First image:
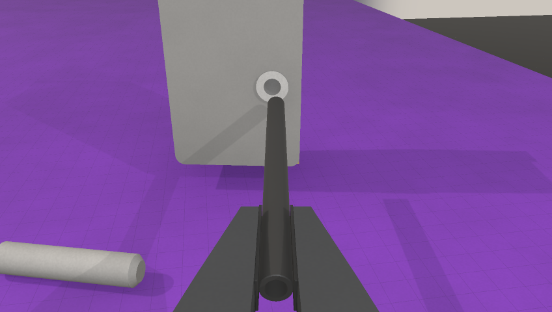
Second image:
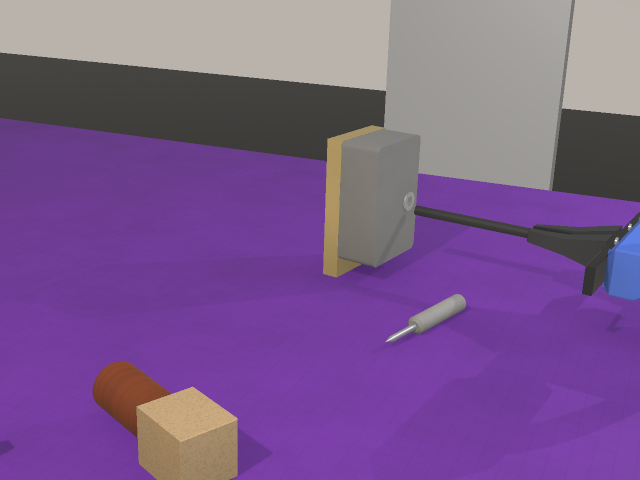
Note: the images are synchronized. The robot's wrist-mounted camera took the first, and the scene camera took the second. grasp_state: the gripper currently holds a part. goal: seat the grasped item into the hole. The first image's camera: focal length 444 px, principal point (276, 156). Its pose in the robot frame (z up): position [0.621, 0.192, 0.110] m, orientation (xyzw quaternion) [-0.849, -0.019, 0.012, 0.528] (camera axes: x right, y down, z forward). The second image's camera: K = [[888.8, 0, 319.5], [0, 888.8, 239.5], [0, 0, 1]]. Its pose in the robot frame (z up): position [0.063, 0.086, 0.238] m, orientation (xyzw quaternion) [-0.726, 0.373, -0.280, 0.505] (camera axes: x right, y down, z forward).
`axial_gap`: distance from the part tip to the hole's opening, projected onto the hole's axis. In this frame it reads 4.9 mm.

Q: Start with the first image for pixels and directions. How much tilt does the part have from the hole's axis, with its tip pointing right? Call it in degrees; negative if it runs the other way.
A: -3
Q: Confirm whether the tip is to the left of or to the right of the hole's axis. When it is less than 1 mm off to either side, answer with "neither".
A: Right
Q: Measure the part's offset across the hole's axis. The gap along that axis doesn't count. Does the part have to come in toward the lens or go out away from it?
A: in
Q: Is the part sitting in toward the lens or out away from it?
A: out
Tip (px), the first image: (275, 104)
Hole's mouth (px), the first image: (272, 87)
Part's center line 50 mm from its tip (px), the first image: (275, 156)
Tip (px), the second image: (416, 210)
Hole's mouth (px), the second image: (409, 201)
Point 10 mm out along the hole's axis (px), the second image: (421, 203)
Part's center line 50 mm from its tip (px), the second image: (481, 223)
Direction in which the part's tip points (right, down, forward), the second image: [-0.85, -0.20, 0.49]
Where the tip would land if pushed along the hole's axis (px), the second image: (410, 208)
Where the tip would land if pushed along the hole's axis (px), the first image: (276, 100)
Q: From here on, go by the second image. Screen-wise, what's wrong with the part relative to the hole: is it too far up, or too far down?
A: It's too far down on the screen.
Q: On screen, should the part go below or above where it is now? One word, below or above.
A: above
